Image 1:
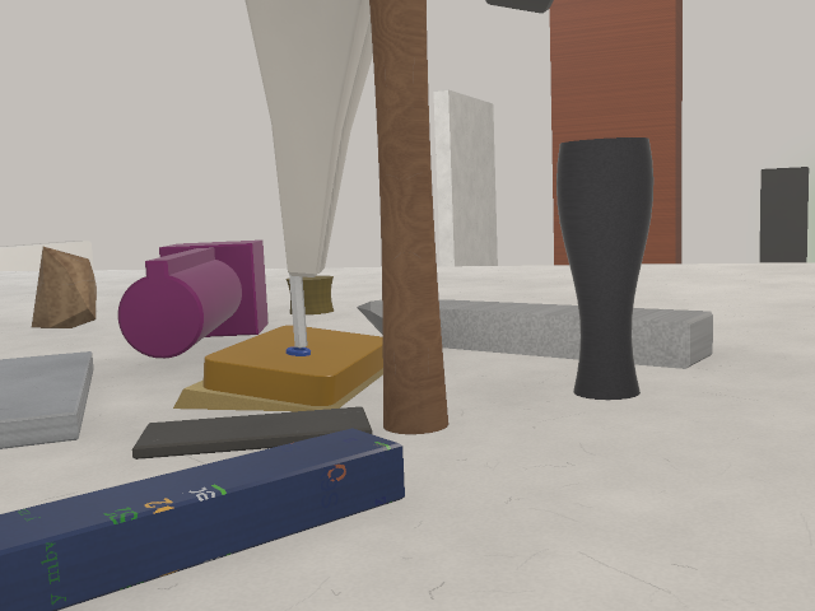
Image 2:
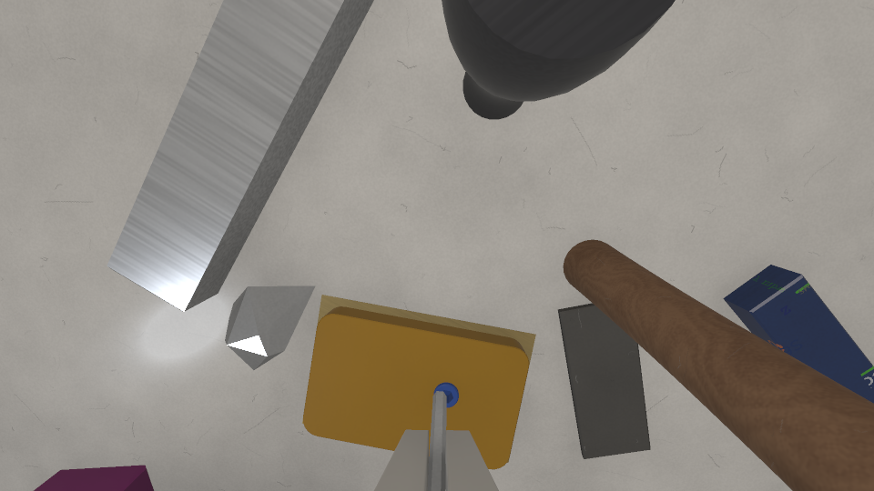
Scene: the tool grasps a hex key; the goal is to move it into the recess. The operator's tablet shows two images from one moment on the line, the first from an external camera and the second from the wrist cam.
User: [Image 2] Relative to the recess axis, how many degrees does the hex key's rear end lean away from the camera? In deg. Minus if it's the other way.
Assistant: 8.0
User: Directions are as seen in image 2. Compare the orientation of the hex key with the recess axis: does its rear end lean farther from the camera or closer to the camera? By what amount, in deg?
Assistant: 8.0° farther
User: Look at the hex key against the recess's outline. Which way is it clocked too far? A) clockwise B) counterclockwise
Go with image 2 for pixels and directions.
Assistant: B
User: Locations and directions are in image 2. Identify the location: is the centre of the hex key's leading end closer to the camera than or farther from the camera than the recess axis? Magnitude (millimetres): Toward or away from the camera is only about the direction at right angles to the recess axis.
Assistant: 0.4 mm closer
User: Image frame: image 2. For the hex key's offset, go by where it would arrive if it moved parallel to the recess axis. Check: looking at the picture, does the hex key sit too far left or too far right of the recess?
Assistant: Too far left
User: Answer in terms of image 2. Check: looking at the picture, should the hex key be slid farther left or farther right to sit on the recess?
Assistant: Farther right
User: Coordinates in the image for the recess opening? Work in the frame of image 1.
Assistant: [298, 349]
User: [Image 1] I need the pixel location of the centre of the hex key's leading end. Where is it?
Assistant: [301, 346]
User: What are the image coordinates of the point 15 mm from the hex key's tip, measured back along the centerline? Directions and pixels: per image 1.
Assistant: [297, 303]
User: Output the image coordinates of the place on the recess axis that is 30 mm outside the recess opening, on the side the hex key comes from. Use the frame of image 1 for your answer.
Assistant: [304, 261]
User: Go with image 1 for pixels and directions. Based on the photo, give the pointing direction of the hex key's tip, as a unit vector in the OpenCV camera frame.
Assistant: [0.06, 0.99, 0.15]
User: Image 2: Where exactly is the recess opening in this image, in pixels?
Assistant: [446, 396]
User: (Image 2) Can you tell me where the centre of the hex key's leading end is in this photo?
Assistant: [439, 395]
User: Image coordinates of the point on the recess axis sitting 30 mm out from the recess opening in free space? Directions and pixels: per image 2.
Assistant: [445, 457]
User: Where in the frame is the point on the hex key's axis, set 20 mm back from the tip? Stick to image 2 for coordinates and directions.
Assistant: [438, 441]
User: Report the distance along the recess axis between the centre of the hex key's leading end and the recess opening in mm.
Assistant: 0.4 mm
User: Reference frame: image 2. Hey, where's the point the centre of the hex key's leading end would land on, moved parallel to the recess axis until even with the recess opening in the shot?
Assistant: [439, 395]
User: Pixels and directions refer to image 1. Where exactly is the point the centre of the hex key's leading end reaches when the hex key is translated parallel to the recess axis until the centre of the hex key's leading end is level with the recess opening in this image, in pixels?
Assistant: [301, 347]
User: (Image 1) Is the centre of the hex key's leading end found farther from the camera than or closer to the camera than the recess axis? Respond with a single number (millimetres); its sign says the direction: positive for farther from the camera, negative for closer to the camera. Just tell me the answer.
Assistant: 2.0
